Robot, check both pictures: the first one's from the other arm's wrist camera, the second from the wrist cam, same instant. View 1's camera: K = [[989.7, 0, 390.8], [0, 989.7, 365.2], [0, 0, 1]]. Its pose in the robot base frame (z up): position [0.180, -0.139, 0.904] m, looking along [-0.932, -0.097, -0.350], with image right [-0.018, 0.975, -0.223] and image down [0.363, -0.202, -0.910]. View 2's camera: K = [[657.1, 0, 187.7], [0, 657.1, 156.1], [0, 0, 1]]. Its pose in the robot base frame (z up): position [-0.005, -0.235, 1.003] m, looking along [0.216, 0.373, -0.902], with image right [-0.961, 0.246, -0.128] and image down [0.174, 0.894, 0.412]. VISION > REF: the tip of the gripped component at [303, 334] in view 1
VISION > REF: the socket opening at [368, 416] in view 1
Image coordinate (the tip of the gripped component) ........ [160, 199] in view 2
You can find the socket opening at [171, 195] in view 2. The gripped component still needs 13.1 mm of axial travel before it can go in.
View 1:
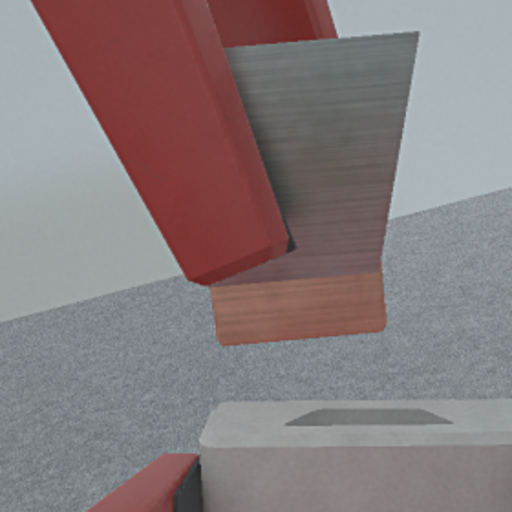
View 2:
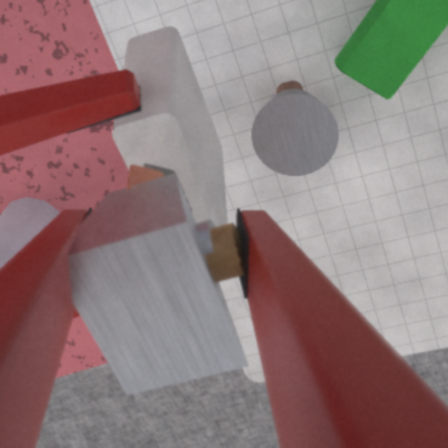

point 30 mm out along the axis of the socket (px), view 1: [368, 222]
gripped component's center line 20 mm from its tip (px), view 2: [157, 249]
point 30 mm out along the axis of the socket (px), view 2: [169, 275]
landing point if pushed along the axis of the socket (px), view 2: [162, 168]
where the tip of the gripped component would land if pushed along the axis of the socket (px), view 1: [305, 415]

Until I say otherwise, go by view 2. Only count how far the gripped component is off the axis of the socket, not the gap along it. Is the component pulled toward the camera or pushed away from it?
pulled

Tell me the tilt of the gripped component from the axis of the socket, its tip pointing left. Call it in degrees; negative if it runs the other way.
0

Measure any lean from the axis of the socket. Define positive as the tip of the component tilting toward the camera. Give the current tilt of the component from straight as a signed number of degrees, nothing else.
-5

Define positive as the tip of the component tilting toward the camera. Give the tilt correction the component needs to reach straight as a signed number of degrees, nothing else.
5

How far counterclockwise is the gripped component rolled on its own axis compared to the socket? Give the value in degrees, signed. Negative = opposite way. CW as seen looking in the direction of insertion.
0
